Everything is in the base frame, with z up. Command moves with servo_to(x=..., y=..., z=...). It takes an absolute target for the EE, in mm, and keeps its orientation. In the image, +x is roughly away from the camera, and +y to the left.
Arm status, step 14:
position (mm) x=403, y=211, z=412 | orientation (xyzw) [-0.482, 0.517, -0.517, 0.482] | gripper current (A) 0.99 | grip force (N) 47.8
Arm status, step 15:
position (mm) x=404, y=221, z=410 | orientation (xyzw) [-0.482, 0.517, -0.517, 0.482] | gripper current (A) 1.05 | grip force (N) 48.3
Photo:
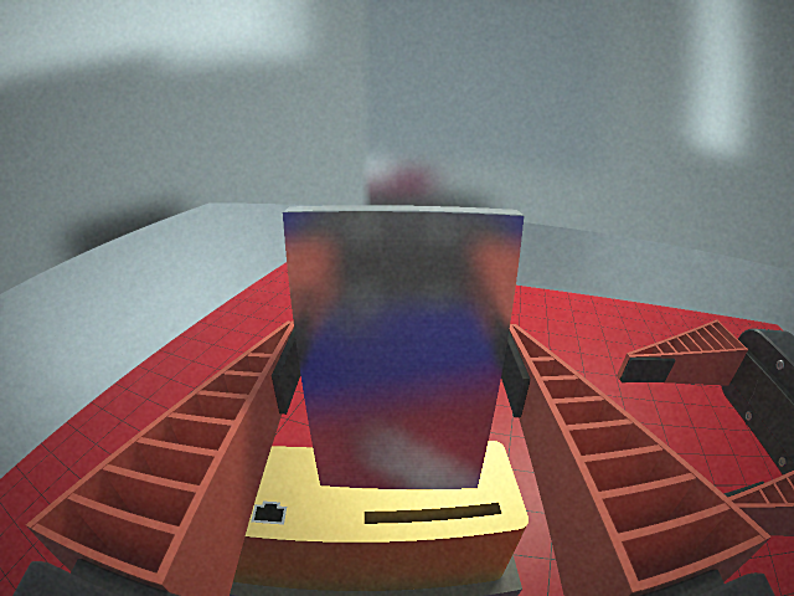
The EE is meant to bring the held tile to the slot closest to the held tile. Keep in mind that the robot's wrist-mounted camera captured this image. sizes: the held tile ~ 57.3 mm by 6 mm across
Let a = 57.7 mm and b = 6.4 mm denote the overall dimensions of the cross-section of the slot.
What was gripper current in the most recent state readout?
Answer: 1.05 A
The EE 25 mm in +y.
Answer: servo_to(x=404, y=246, z=410)
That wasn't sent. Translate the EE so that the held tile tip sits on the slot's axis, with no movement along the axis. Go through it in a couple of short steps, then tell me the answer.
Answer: Now at x=404, y=221, z=410
Move by x=1, y=-15, z=0
x: 404 + 1 = 405
y: 221 - 15 = 206
z: 410 + 0 = 410
Final answer: servo_to(x=405, y=206, z=410)
